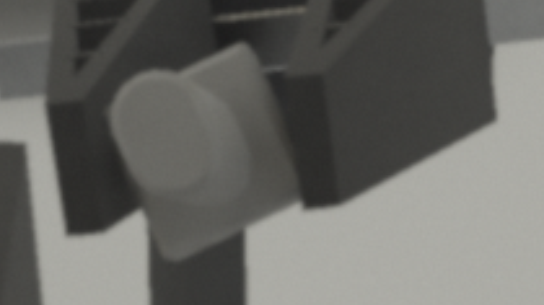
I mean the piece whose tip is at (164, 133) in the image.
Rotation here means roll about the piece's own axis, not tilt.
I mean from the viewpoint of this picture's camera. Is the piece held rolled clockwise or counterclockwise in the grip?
counterclockwise
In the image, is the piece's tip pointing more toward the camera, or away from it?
toward
